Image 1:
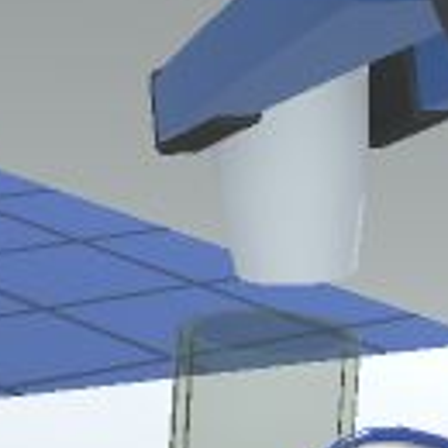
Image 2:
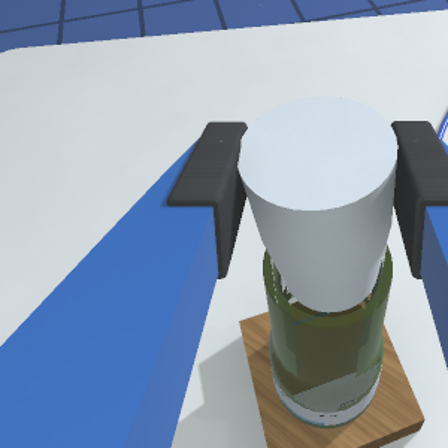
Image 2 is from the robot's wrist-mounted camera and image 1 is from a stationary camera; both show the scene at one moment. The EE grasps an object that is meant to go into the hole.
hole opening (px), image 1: (269,332)
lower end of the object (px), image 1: (295,271)
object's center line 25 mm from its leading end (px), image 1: (289,121)
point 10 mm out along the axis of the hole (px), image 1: (273,274)
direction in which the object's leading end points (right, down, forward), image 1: [0.02, 0.98, 0.20]
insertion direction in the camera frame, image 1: [-0.08, 0.97, 0.23]
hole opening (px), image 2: (327,262)
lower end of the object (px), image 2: (330,267)
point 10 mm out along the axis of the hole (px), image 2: (328,239)
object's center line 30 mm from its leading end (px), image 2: (318,167)
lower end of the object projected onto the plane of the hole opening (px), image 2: (330,295)
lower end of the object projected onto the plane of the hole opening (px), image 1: (290,345)
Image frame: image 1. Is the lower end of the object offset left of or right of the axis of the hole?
right
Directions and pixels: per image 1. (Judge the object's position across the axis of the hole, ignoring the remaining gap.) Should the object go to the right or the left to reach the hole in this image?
The left
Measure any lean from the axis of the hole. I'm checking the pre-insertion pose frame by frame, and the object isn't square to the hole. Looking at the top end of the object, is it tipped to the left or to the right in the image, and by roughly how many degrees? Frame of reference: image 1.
To the left, about 6°
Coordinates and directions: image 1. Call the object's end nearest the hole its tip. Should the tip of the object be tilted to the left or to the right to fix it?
The tip should be tilted to the left.
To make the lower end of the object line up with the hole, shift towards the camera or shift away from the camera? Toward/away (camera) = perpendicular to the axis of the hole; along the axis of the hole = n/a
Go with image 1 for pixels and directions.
away
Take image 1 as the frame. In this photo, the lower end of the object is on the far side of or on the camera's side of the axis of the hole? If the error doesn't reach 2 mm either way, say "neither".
camera's side
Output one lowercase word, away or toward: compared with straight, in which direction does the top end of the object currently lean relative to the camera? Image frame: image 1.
away
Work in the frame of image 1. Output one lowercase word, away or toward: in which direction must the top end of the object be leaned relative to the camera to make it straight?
toward
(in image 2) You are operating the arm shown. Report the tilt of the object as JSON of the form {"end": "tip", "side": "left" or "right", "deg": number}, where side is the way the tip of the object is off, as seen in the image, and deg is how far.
{"end": "tip", "side": "right", "deg": 5}
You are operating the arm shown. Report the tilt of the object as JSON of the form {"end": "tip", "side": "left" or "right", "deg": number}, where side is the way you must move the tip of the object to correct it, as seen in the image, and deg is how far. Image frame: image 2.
{"end": "tip", "side": "left", "deg": 5}
